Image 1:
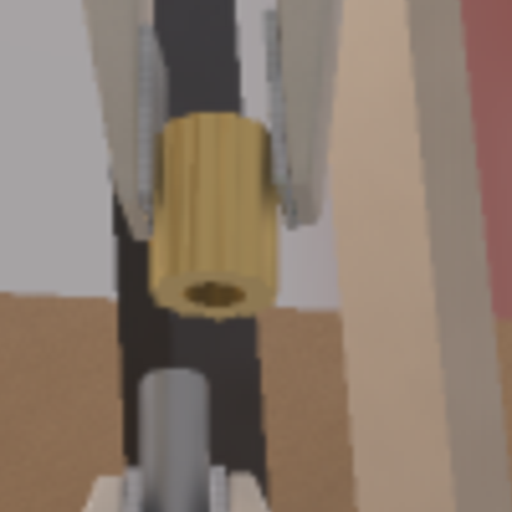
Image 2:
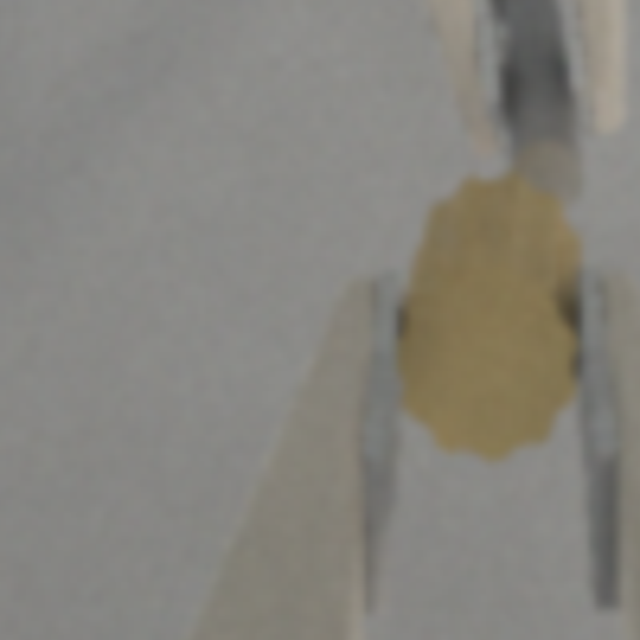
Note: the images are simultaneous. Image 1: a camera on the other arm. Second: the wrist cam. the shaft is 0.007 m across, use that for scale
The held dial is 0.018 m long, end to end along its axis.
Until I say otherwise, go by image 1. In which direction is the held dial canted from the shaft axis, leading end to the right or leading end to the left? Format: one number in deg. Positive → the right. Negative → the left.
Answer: -3
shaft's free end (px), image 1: (174,382)
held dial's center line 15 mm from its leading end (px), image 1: (216,166)
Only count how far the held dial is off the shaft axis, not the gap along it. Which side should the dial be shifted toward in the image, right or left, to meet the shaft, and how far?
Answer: Left, 4.7 mm
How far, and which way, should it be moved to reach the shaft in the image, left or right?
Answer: 4.7 mm left
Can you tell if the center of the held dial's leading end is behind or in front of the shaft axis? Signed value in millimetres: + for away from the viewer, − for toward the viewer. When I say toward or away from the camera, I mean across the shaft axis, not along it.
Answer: 1.6
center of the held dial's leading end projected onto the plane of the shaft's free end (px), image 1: (217,388)
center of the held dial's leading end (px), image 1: (214,294)
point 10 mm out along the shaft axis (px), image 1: (172,291)
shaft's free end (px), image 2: (546,178)
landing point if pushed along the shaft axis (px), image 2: (498,203)
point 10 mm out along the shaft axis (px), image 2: (550,232)
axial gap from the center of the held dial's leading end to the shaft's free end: 10.2 mm
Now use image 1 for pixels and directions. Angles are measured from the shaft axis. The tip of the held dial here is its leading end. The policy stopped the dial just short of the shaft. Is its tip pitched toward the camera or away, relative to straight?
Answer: Its tip is pitched away from the camera.
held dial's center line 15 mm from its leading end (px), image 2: (488,340)
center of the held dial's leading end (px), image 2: (499,260)
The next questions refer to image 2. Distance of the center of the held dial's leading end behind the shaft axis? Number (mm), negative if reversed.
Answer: 2.1
